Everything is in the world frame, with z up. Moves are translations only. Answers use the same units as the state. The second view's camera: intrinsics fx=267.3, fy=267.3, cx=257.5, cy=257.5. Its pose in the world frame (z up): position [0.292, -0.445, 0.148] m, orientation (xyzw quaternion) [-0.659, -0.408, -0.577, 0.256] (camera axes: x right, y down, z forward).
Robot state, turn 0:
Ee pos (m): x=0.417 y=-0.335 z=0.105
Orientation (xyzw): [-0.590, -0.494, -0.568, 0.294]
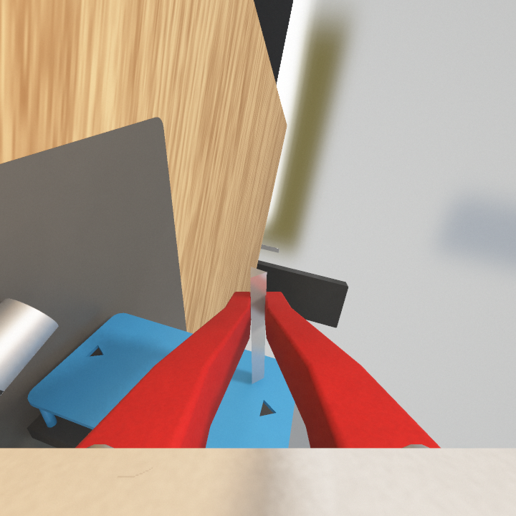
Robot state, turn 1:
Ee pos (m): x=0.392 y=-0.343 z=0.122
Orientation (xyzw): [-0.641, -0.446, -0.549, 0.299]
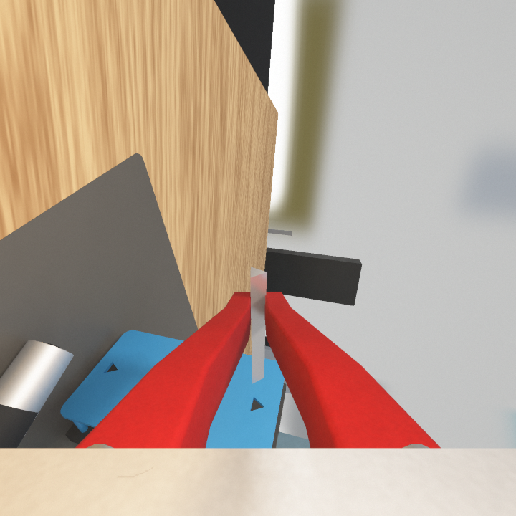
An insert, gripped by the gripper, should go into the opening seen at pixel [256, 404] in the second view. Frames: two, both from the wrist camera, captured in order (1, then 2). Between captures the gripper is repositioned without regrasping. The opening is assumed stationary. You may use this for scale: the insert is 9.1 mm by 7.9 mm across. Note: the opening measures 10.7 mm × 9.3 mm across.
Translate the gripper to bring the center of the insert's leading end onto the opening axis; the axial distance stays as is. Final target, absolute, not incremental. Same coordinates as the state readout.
x=0.392 y=-0.347 z=0.123
